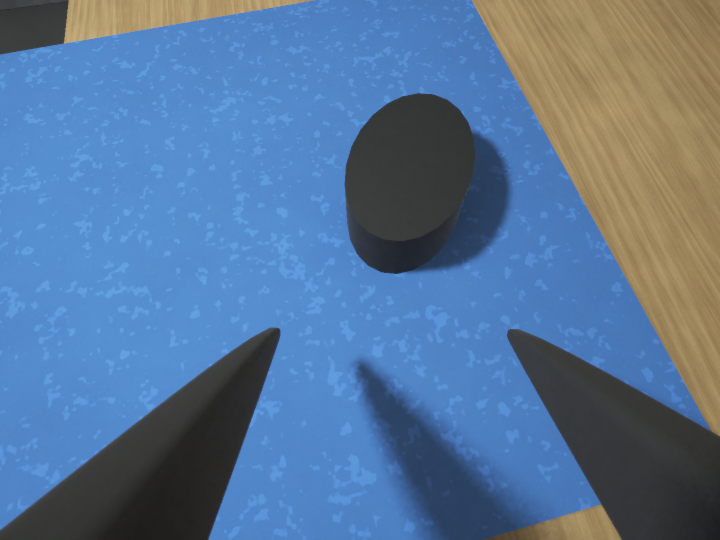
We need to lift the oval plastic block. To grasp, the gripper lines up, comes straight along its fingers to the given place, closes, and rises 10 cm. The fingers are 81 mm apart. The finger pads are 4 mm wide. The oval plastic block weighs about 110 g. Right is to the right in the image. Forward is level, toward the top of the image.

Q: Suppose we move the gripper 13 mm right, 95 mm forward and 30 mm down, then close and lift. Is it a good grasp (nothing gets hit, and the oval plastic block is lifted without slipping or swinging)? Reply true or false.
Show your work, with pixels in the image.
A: Open fingertips: (329, 171) and (489, 171)
Their height above the table: 12 mm
Way in: clear.
The fingers overlap it by 28 mm from their tips.
Width at the pads: 59 mm
Once gripped, the pads press on it head-on.
Weight: about 110 g
Center of mass: (407, 182)
The pads can hold that.
Answer: true

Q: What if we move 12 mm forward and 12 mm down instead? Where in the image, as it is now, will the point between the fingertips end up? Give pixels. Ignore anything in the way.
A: (390, 312)
